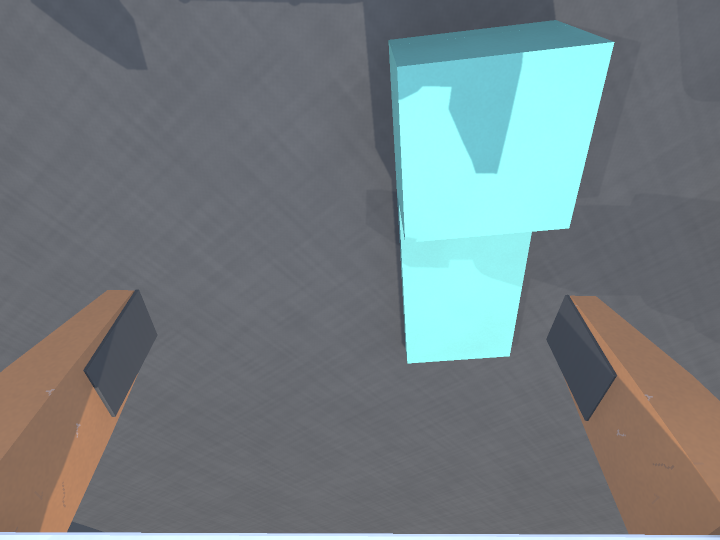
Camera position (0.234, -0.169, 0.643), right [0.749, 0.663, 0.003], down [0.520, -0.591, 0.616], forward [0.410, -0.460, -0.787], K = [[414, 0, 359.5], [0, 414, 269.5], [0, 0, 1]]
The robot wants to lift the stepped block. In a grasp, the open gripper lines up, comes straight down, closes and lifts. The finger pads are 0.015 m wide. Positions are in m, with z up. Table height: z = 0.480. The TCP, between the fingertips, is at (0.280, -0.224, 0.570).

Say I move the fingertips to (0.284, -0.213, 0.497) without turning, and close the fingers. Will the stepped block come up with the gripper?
No

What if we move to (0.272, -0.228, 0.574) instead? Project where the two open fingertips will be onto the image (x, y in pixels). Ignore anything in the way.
(101, 318) and (528, 323)

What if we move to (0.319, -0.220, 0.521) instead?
(306, 265) and (573, 268)
